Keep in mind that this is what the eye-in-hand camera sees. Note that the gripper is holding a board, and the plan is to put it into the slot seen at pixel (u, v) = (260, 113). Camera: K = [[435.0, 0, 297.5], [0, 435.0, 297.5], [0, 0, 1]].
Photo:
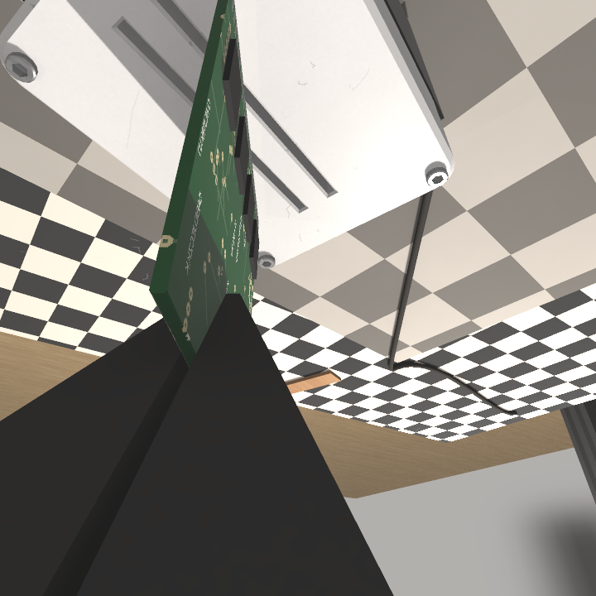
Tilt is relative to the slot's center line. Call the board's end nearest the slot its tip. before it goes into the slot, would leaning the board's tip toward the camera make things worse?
yes
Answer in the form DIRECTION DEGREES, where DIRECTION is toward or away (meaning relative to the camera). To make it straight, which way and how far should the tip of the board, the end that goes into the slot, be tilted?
away 2
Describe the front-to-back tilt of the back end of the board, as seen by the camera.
Leaning away from the camera
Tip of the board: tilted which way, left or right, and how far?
2° to the right
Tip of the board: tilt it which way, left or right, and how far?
2° to the left
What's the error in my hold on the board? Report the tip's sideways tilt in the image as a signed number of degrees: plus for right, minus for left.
2°
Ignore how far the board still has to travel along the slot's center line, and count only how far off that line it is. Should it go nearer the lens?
Yes
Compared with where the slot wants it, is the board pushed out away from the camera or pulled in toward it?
Pushed out
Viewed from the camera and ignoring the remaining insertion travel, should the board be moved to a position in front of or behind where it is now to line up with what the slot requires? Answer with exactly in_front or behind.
in_front
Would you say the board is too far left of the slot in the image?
Yes
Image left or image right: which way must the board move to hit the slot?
Image right
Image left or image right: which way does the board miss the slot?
Image left
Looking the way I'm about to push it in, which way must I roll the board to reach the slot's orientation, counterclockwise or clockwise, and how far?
Counterclockwise, 36°.
